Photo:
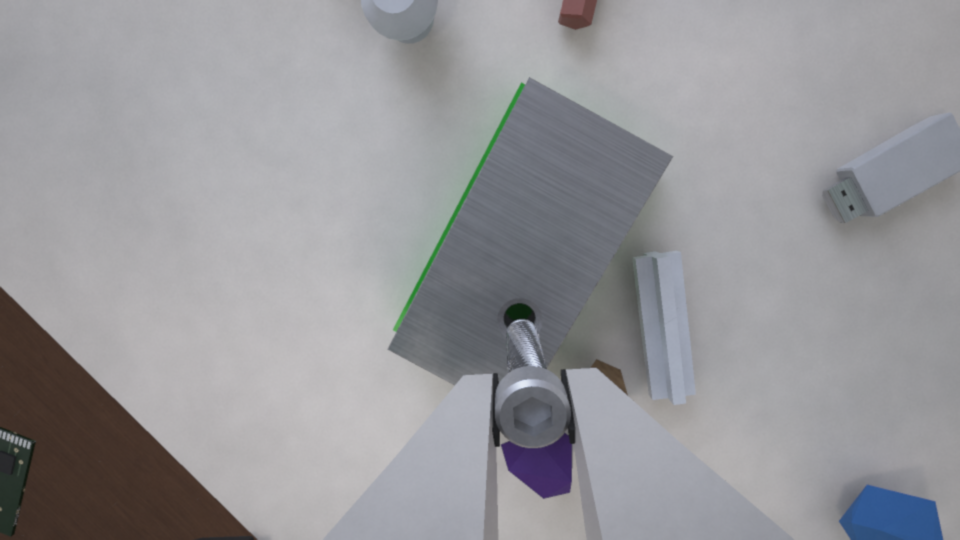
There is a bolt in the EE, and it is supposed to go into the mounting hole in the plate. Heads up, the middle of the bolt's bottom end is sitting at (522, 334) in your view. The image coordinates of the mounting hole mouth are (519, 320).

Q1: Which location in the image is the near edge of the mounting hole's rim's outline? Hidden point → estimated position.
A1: (518, 304)
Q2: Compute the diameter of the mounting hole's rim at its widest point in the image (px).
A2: 33 px
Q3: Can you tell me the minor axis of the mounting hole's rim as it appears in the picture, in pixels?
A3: 31 px
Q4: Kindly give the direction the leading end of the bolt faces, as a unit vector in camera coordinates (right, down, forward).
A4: [0.04, -0.21, 0.98]
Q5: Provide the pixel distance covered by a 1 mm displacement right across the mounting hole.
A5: 3.1
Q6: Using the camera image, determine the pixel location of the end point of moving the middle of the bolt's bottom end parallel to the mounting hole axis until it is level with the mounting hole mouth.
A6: (521, 328)
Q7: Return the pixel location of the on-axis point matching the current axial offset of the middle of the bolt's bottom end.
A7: (520, 326)
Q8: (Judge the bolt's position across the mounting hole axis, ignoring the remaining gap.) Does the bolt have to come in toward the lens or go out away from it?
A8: in
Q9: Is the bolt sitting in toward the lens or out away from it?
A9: out
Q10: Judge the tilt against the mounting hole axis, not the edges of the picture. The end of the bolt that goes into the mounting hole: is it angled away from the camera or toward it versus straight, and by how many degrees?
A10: Toward the camera, 4°
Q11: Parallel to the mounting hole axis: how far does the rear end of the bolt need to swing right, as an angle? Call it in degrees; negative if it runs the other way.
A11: -1
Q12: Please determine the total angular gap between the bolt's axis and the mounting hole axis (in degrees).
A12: 4 degrees
